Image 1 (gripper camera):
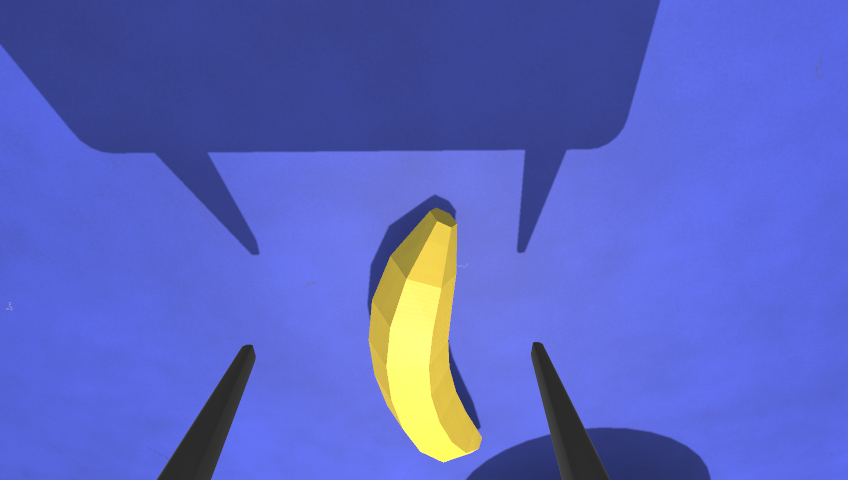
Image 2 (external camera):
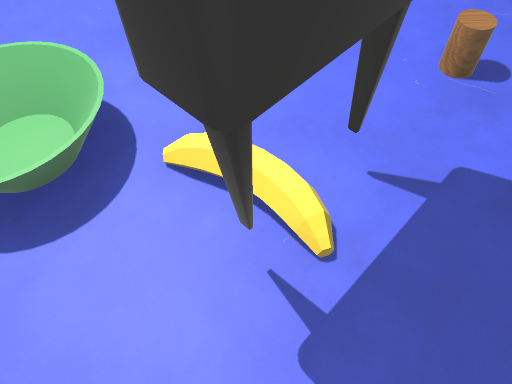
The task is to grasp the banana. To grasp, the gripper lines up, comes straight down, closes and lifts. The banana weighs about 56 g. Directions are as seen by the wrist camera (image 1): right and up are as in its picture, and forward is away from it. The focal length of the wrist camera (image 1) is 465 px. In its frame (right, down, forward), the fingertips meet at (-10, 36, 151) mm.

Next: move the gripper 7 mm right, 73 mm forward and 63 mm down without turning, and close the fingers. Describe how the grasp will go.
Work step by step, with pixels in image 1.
Open fingertips: (323, 445) and (510, 443)
Their height above the table: 6 mm
Way in: clear.
The fingers overlap it by 9 mm from their tips.
They meet a corner or a slope.
That's too steep for friction to hold.
Answer: It slips out of the fingers as they lift.

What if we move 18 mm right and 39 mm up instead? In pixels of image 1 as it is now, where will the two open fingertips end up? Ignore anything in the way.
(311, 232) and (588, 229)

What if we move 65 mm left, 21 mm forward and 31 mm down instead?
(97, 421) and (341, 419)

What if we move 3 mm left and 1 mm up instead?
(245, 348) and (522, 345)

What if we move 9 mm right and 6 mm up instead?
(282, 333) and (559, 331)

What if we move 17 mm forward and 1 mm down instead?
(271, 342) and (520, 340)
